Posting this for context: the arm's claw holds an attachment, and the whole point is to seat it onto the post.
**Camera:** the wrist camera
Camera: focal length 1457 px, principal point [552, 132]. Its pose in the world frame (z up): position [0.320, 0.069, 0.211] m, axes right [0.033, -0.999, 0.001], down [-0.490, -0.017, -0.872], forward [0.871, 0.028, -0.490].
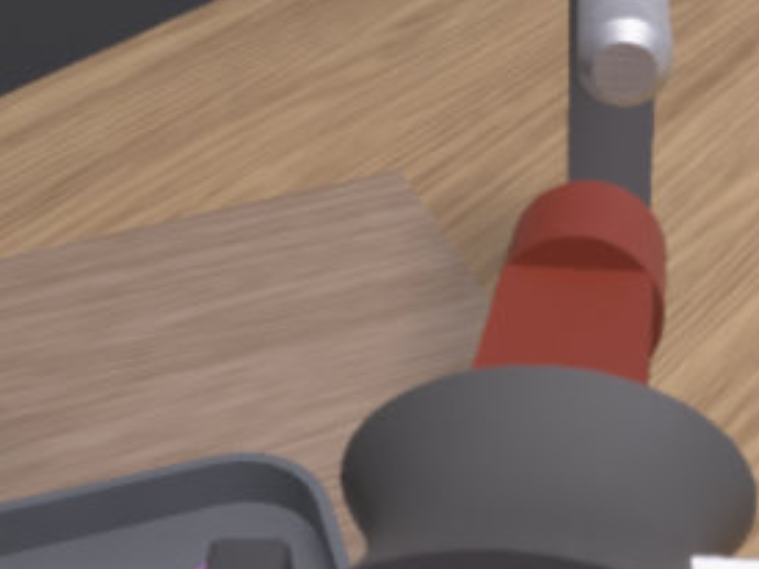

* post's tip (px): [625, 70]
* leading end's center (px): [588, 253]
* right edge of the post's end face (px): [657, 70]
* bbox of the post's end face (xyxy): [592, 41, 657, 99]
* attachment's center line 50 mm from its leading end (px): [543, 509]
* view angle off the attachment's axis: 23°
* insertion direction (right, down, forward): [0.03, -0.49, 0.87]
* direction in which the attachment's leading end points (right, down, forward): [0.09, -0.31, 0.95]
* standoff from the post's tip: 28.4 mm
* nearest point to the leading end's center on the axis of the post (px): [628, 192]
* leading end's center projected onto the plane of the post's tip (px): [590, 125]

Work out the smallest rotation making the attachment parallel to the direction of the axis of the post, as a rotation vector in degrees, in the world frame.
[0, -11, 4]

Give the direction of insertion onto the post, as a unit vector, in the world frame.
[1.00, 0.00, 0.00]

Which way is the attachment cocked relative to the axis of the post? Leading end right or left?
right

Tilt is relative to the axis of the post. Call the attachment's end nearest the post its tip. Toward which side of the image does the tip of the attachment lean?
Right

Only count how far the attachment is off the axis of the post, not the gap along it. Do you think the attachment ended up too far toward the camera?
No

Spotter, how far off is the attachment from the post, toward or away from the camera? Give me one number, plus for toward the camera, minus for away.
-7.7 mm

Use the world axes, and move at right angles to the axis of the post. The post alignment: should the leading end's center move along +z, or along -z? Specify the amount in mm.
+z, 7.8 mm

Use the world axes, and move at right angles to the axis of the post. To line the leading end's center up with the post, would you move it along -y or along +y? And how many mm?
-y, 4.1 mm

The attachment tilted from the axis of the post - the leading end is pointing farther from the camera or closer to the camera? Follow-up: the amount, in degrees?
farther, 11°

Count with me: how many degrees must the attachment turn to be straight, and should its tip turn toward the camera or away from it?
11 degrees, toward the camera.
